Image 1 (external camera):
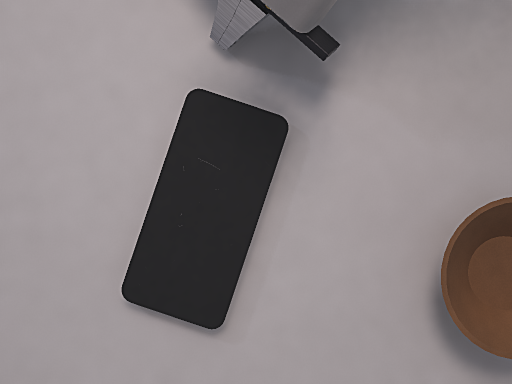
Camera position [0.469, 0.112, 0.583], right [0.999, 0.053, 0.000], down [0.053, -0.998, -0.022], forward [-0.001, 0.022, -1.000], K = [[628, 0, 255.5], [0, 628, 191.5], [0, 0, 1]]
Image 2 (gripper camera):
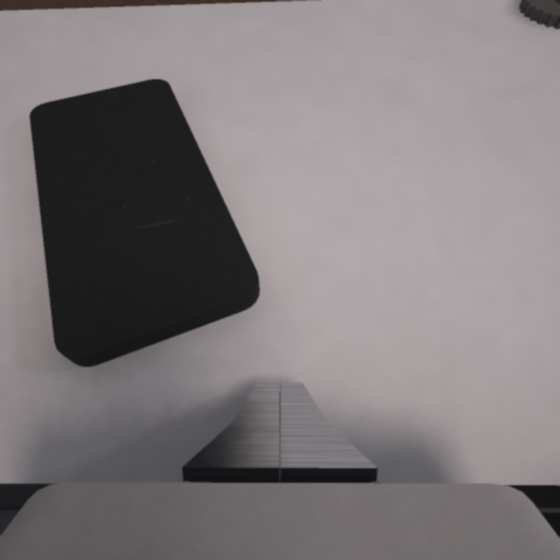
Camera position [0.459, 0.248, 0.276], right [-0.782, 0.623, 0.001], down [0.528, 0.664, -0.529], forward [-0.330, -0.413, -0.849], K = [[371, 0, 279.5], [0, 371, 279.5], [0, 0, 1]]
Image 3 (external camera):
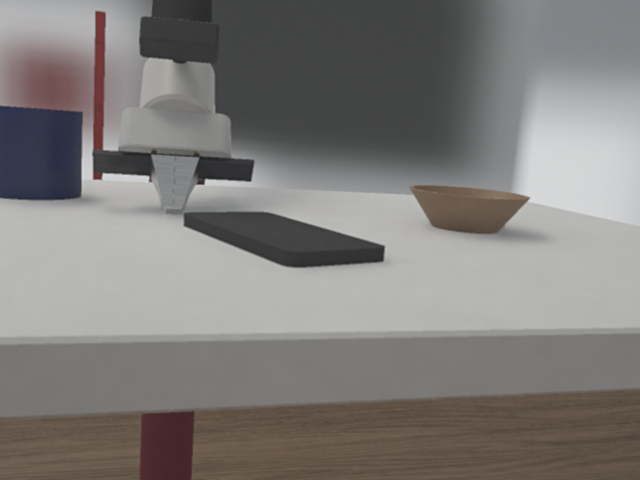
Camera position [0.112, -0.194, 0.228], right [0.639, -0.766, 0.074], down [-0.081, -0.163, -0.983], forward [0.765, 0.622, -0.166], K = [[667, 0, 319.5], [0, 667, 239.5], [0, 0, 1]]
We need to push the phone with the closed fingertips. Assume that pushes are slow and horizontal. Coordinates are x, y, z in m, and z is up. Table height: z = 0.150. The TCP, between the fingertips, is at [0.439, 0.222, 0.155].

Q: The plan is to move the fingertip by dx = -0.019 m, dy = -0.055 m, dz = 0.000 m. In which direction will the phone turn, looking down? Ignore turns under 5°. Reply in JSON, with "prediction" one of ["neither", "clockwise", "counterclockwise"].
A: {"prediction": "counterclockwise"}

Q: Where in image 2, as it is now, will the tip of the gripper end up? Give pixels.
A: [230, 254]
